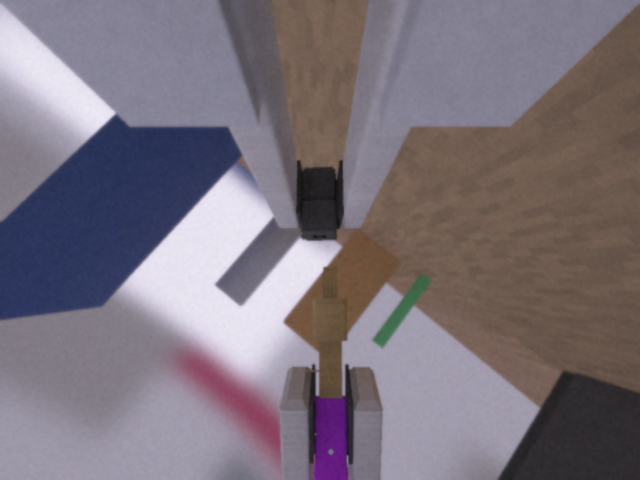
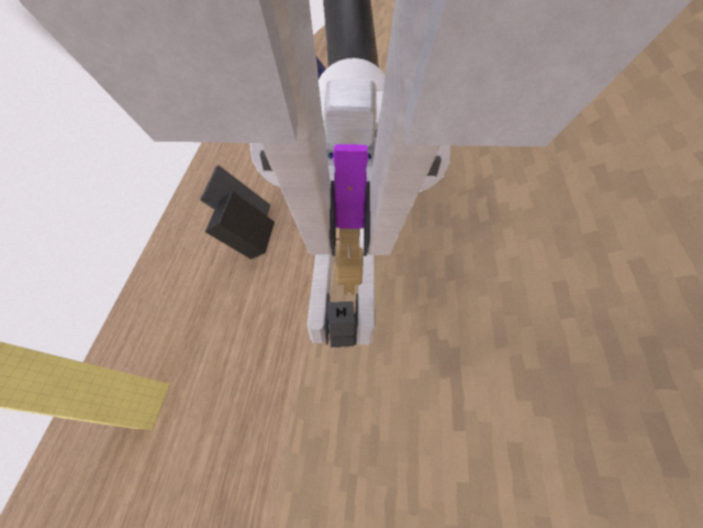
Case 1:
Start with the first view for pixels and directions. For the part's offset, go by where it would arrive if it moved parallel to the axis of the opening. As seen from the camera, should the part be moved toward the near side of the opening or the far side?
far
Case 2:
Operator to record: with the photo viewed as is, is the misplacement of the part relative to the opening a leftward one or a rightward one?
Rightward
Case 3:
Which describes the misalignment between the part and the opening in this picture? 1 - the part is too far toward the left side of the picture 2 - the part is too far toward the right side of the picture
2
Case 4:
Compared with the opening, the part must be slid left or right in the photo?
Left
